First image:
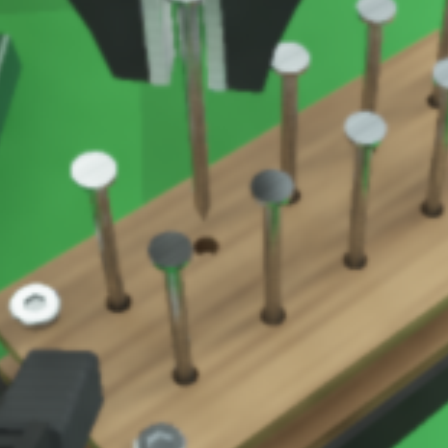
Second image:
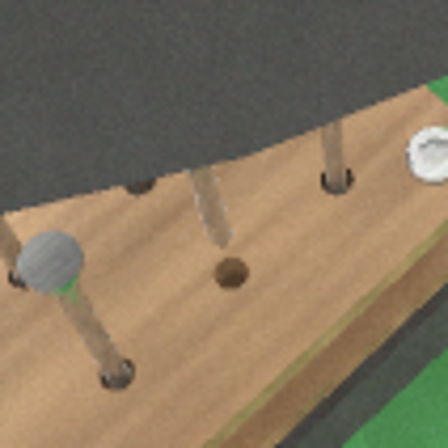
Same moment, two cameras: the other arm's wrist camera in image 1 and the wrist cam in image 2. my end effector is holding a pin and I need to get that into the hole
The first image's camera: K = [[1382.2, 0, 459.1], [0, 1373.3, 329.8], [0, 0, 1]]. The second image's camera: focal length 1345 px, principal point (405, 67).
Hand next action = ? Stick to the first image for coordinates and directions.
It's lined up and straight, so slide it straight in.
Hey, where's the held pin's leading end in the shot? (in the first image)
(203, 219)
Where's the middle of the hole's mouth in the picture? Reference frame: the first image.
(206, 246)
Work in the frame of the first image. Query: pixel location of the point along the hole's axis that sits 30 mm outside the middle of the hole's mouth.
(194, 100)
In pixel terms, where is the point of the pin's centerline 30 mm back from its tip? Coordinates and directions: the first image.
(191, 64)
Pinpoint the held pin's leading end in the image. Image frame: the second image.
(224, 248)
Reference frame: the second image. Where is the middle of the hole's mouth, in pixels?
(231, 273)
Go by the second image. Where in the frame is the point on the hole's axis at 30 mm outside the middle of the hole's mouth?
(189, 131)
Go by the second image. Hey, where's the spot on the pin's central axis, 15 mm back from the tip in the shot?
(203, 179)
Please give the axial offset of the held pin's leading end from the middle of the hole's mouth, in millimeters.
6 mm
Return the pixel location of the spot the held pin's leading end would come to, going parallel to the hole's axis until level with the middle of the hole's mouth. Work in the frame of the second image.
(231, 273)
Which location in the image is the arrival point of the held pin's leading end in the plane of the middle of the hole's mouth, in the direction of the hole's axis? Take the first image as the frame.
(206, 246)
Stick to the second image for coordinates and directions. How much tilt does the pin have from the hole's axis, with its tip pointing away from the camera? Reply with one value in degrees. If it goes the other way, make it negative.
0
